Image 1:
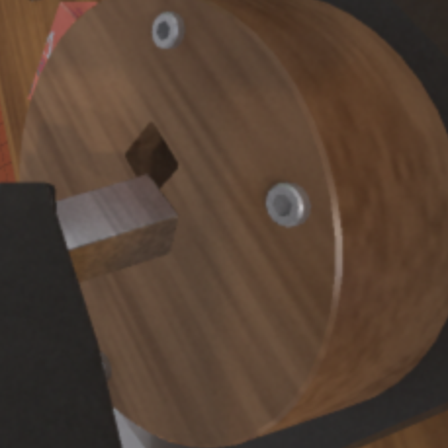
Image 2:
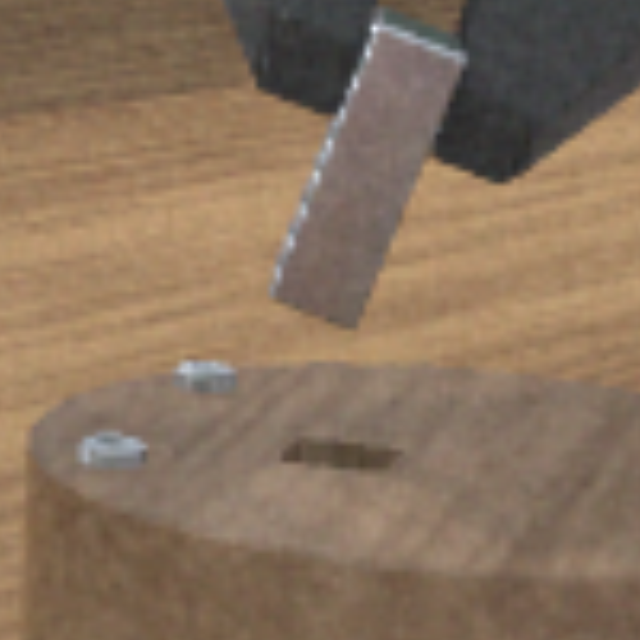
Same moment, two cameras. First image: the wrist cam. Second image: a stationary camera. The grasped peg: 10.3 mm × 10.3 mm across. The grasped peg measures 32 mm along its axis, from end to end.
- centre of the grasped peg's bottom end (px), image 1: [160, 213]
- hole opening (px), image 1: [150, 160]
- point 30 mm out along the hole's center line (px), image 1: [19, 172]
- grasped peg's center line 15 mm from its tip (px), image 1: [79, 238]
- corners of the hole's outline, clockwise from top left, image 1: [151, 119], [180, 166], [149, 200], [123, 154]
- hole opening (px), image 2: [341, 455]
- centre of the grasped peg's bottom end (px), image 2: [311, 304]
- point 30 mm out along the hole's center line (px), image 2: [362, 173]
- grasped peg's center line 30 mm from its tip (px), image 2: [415, 48]
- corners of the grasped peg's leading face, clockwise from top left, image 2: [273, 278], [350, 309], [349, 331], [271, 300]
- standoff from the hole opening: 12 mm
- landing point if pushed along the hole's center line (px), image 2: [303, 415]
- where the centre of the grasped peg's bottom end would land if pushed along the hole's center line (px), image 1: [214, 205]

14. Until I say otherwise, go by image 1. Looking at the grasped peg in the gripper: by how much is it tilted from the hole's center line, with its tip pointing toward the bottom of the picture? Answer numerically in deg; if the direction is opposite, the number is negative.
-9

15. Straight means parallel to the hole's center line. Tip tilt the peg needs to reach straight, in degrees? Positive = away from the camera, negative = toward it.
+15°

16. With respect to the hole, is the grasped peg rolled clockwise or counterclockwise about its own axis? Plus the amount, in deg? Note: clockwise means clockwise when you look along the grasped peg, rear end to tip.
counterclockwise, 12°

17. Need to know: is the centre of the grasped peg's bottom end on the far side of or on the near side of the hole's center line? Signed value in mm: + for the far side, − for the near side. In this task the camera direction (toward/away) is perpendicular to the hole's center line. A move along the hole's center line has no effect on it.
-15
